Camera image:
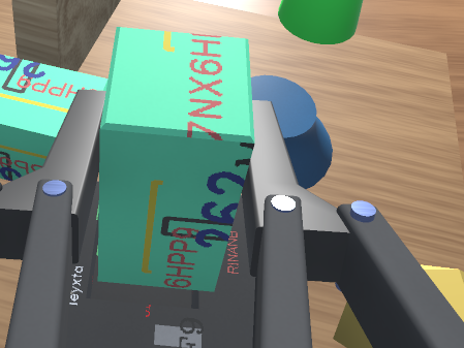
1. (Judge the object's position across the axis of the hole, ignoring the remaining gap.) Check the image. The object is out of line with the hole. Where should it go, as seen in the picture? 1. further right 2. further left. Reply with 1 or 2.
2

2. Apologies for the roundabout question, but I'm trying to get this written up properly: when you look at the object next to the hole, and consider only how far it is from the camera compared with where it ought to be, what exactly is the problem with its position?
It's too close to the camera

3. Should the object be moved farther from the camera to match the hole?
Yes
